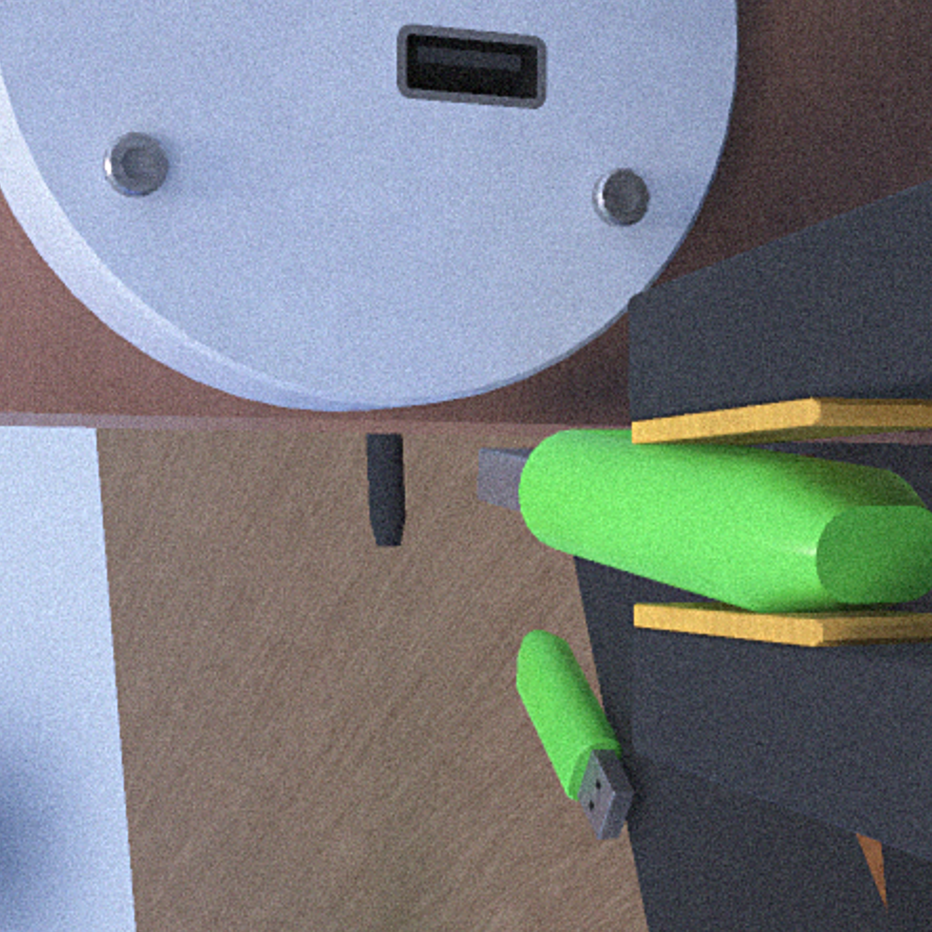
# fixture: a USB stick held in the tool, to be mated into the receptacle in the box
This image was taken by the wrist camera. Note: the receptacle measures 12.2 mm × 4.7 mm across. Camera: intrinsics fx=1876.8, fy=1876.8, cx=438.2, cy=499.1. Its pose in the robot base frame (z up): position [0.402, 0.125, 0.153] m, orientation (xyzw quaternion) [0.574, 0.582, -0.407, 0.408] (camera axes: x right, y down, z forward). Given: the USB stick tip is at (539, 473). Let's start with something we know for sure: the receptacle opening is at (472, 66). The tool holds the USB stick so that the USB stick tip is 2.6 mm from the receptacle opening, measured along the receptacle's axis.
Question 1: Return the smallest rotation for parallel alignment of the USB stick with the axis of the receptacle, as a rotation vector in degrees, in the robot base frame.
[4, 0, 6]
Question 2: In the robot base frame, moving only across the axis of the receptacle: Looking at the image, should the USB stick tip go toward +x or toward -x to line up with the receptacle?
-x
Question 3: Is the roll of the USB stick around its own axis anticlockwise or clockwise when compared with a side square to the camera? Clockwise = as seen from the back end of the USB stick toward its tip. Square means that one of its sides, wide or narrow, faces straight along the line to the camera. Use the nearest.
anticlockwise
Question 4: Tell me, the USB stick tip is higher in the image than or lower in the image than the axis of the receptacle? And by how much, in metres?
0.0355 m lower
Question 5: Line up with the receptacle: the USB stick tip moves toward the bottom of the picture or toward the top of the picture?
up
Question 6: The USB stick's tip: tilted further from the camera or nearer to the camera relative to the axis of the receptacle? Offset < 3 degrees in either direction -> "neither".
neither
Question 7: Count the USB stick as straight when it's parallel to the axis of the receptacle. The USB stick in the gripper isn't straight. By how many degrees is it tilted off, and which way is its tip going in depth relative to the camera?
2°, tip toward the camera
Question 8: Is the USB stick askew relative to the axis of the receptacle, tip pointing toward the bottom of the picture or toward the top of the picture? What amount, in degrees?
7 degrees up
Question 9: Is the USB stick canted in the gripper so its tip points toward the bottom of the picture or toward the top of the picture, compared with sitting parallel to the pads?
up
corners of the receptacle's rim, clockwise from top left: (406, 33), (537, 45), (537, 99), (406, 88)
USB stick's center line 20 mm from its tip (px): (654, 500)
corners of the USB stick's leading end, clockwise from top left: (477, 447), (601, 447), (599, 498), (475, 499)
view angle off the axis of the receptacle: 24 degrees
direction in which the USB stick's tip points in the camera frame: [-0.40, -0.12, 0.91]
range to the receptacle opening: 16.8 cm
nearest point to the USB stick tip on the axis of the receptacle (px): (483, 60)
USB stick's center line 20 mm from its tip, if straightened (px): (639, 472)
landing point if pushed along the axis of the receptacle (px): (528, 473)
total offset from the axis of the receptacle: 0.0359 m
